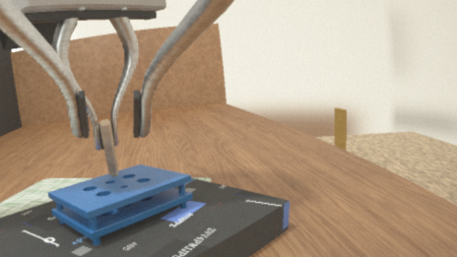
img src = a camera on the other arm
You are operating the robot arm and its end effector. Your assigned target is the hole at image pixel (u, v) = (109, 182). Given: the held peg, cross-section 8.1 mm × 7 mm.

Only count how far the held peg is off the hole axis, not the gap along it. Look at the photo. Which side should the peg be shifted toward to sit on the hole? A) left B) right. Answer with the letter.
A

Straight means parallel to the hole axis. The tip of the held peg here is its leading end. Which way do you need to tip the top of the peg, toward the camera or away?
away

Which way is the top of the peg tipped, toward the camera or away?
toward

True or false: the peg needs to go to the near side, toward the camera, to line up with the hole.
True

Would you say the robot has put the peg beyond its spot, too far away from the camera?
Yes

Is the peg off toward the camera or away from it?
away

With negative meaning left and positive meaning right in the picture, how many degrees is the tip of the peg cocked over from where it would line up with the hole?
2°

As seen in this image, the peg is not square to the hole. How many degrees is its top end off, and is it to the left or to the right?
2 degrees, to the left

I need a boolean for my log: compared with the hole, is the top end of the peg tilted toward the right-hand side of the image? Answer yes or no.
no
